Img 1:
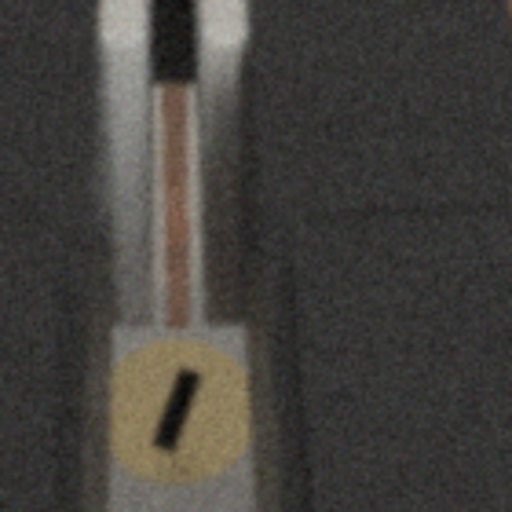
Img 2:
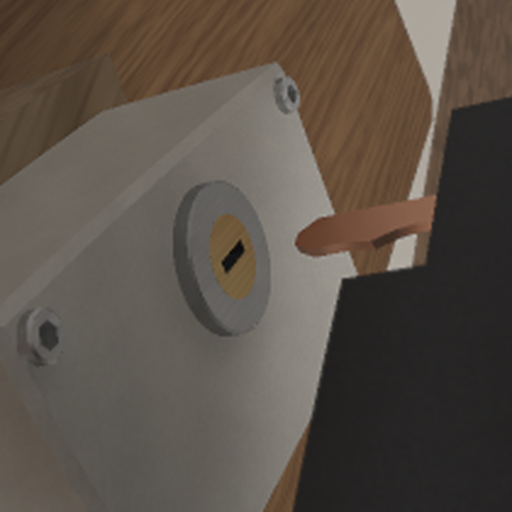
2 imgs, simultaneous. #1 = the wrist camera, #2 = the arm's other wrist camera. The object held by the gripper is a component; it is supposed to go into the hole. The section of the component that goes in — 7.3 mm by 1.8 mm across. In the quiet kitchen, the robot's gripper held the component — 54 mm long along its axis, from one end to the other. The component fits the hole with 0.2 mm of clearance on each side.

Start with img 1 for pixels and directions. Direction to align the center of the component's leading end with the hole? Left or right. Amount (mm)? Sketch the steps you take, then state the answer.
Leading end at (178, 316), hole at (177, 409)
Gap along the axis ≈ 11.5 mm
Pushed straight in, it lands at (180, 403)
Its miss has a component of 3.0 px right
Scale that way ≈ 12.05 px/mm
Offset = 3.0 / 12.05 = 0.2 mm
Final answer: Left, 0.2 mm
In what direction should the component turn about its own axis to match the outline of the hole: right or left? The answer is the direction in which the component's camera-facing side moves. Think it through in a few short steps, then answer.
Across its leading end, its midline runs from (166, 316) to (190, 315)
Matched to the hole, that would run from (167, 313) to (189, 319)
So it's rolled about 19° right
Final answer: Left
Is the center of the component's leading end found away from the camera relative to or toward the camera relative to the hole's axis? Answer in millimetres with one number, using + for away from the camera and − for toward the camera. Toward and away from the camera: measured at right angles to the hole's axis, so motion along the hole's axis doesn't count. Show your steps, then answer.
Img 1: leading end at (178, 316), hole at (177, 409)
Img 2: leading end at (298, 243), hole at (233, 256)
Let g be the gap along the axis, d the offset away from img 1's camera, and s the offset to the right in img 1
s ≈ 0.3 mm
In img 1 it looks 6.8 mm out along the axis: 0.55 g + 0.83 d = 6.8
In img 2 it looks 10.1 mm out along the axis: 0.85 g + 0.38 d + 0.35 s = 10.1
Solving: g = 11.5 mm, d = 0.6 mm
Final answer: 0.6
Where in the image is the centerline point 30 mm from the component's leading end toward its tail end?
(173, 44)
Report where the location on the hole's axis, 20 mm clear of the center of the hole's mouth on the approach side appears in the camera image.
(174, 251)
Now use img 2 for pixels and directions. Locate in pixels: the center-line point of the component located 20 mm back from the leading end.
(421, 219)
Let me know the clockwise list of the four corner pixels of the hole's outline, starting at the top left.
(240, 238), (245, 251), (226, 275), (220, 262)
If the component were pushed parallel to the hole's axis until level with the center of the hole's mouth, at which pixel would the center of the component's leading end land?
(234, 255)
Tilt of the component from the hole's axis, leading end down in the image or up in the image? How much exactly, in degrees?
0°
